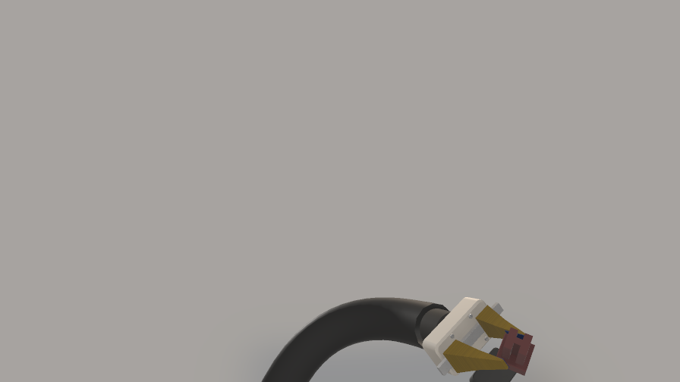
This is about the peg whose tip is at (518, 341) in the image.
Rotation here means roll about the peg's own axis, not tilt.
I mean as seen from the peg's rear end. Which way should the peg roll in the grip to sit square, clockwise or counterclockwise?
Counterclockwise
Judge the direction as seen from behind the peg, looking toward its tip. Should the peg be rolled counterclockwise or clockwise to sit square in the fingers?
Counterclockwise
